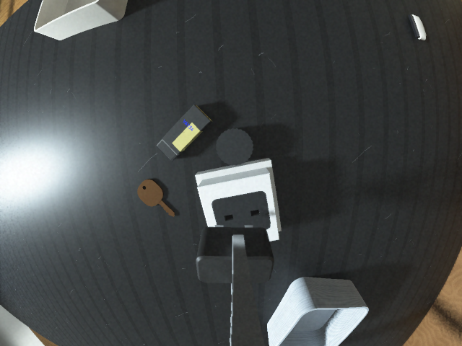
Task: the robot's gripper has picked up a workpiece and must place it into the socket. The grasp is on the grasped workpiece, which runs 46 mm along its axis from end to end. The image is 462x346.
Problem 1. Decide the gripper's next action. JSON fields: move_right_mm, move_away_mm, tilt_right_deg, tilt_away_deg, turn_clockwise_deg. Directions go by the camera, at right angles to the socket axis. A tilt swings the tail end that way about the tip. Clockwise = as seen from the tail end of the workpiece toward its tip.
{"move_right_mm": 6.3, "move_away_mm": -2.1, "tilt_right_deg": -2, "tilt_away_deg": -7, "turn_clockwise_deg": -13}
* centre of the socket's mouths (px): [241, 215]
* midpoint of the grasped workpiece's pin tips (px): [233, 227]
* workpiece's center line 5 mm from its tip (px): [233, 231]
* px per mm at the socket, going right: 1.2
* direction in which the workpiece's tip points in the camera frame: [0.01, -0.37, 0.93]
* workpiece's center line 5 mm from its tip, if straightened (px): [233, 230]
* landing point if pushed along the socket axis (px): [234, 217]
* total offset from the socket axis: 6.6 mm
